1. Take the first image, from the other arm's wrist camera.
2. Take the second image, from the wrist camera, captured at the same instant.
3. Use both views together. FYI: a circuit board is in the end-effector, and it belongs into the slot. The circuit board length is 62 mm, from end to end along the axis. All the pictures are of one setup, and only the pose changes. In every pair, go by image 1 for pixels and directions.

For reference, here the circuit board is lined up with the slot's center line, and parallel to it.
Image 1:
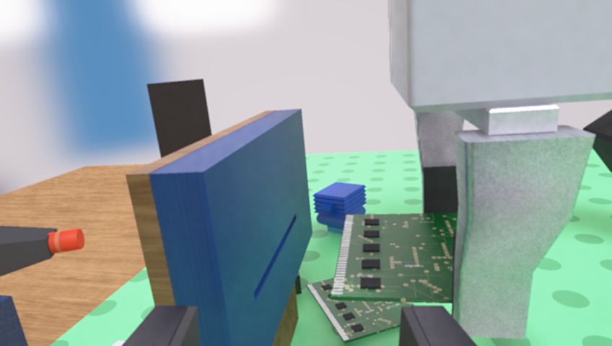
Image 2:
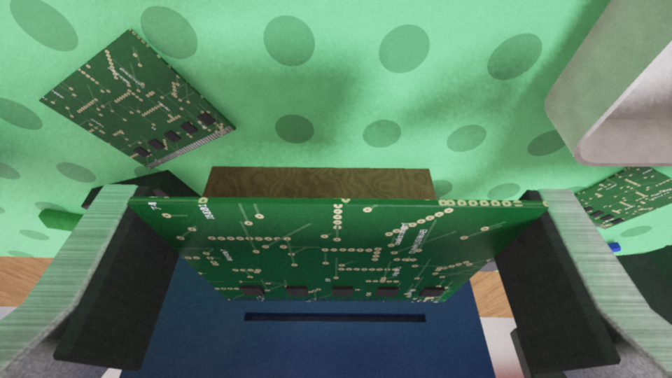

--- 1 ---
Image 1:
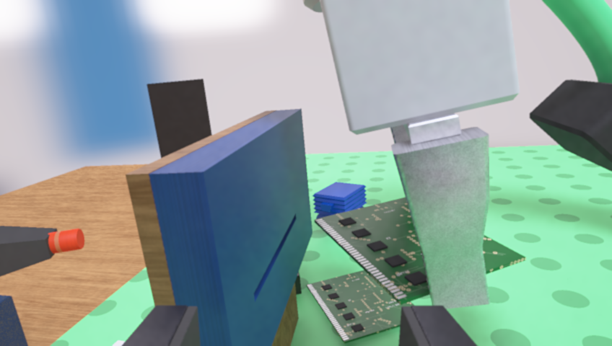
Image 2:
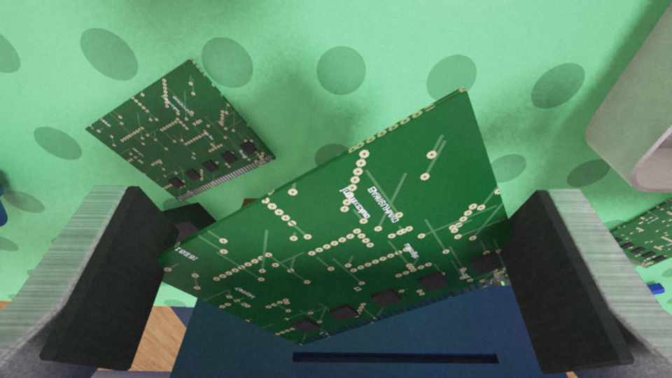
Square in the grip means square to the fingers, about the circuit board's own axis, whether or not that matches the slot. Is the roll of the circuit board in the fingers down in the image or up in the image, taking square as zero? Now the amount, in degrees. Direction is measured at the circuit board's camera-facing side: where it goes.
down, 5 degrees
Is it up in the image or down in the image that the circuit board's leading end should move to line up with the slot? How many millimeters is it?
up, 3 mm
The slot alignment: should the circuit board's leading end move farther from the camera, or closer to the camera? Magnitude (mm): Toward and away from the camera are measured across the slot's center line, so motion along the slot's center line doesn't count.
closer, 5 mm
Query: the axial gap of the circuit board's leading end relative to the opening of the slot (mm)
31 mm

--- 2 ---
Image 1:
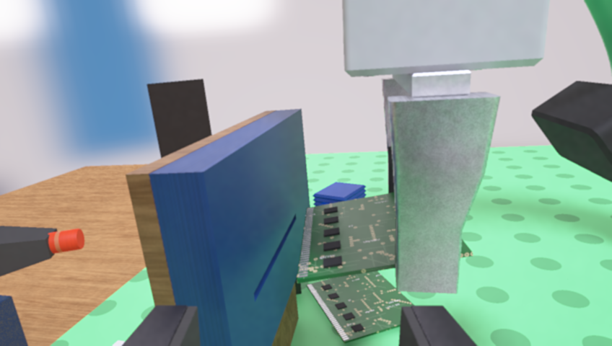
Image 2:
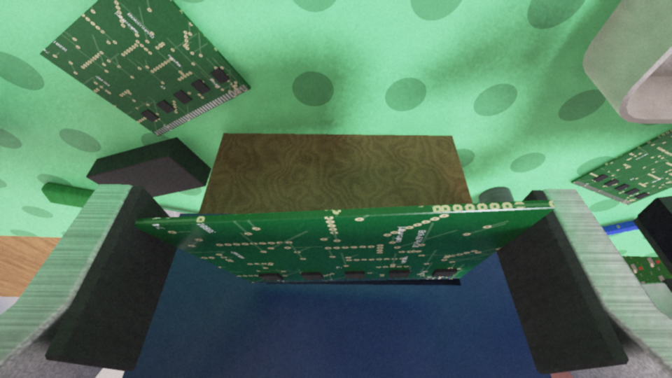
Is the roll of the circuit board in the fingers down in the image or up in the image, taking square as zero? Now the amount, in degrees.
0 degrees
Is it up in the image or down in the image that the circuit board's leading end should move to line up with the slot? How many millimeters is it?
down, 5 mm
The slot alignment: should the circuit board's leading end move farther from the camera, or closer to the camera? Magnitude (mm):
closer, 4 mm
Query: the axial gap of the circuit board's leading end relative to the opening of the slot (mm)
10 mm

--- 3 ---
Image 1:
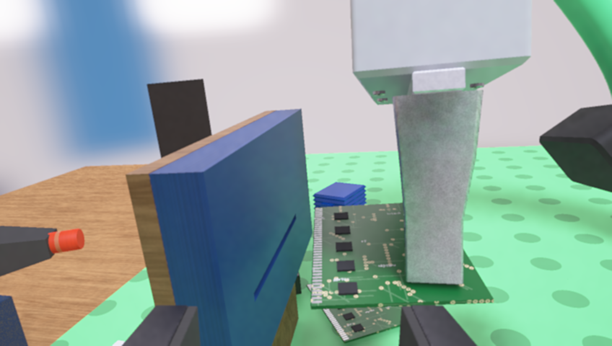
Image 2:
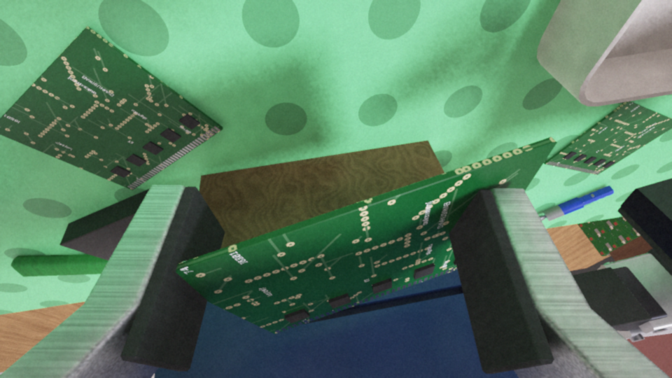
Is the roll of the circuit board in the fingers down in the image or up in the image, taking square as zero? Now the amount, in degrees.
down, 17 degrees
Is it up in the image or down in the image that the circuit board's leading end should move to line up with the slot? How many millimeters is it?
0 mm
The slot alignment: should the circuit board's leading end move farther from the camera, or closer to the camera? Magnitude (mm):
farther, 1 mm
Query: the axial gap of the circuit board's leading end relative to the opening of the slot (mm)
15 mm

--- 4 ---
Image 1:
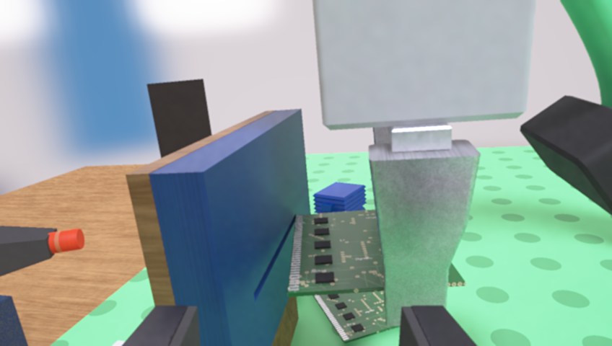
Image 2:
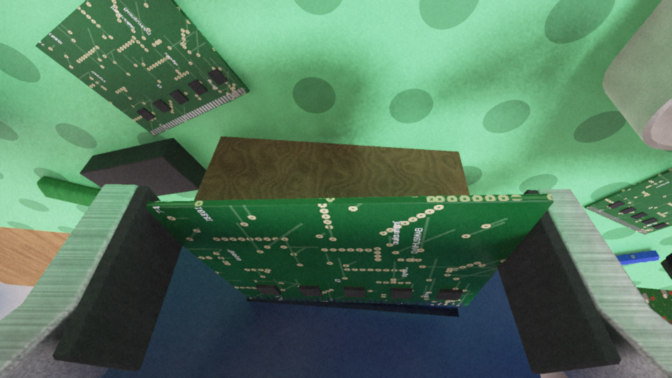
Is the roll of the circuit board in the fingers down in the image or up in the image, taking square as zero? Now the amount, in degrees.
up, 4 degrees
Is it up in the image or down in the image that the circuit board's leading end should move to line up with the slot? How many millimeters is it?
0 mm
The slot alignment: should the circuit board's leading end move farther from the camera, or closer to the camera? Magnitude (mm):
0 mm
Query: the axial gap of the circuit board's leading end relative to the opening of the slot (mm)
6 mm

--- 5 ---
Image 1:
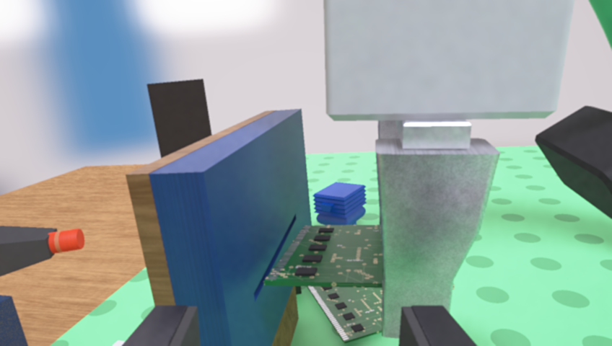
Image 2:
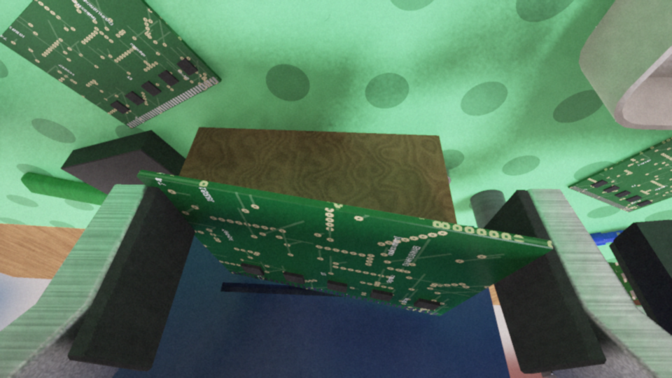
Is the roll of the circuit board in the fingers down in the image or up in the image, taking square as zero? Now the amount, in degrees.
up, 11 degrees
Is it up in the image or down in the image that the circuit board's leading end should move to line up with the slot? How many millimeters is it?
0 mm
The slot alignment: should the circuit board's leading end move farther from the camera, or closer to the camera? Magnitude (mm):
farther, 3 mm
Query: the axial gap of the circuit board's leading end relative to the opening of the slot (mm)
5 mm
